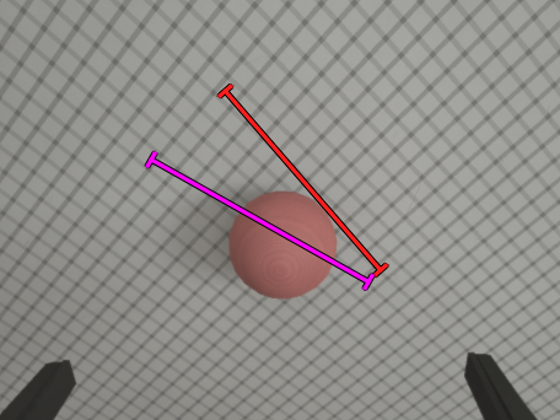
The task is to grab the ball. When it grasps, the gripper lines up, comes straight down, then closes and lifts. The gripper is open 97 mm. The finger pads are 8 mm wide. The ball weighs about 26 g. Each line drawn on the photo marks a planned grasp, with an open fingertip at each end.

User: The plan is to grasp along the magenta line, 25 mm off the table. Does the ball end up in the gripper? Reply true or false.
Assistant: true
